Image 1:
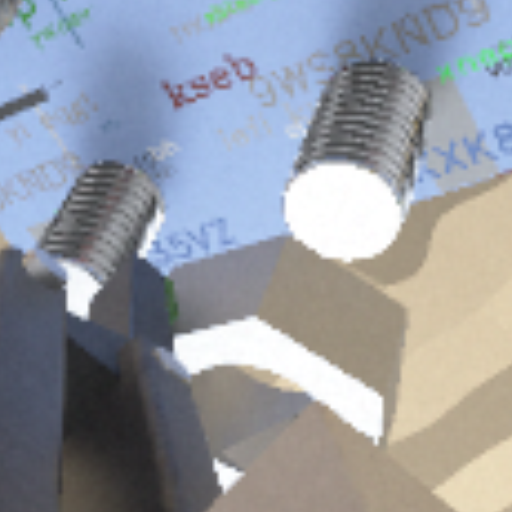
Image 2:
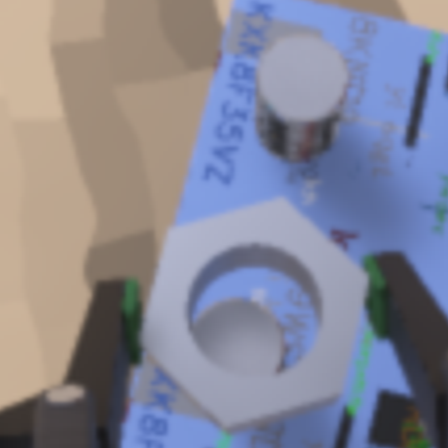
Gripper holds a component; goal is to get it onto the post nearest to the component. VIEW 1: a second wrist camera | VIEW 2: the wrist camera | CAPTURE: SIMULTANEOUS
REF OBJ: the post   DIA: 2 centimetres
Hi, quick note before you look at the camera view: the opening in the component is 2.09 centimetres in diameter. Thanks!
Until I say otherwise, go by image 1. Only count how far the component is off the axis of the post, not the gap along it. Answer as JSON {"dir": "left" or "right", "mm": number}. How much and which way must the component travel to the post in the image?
{"dir": "right", "mm": 2}
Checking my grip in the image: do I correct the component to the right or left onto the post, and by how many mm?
Right, 2 mm
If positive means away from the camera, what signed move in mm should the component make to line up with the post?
+2 mm
